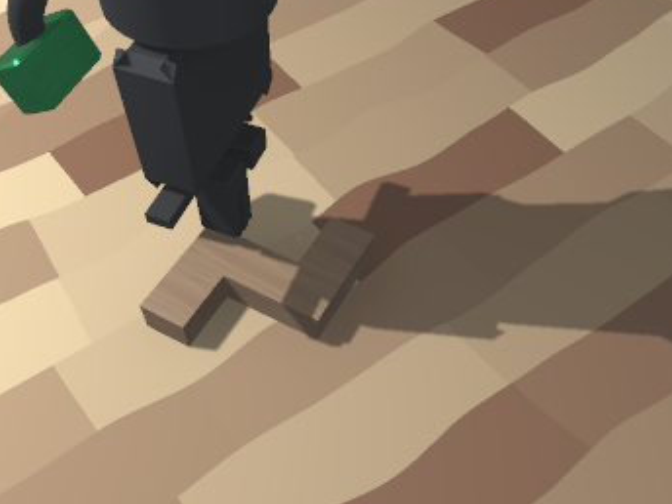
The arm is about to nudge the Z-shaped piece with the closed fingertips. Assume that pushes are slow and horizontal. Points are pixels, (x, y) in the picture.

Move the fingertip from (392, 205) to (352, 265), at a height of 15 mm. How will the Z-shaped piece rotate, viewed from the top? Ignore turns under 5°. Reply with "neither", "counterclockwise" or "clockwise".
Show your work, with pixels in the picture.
In the picture, it goes mostly down.
The center of mass is at (262, 280). Projected to the push's height, it's at (261, 274).
The push's line passes right of the center of mass.
Pushing down, right of the center of mass, turns it clockwise.
Answer: clockwise
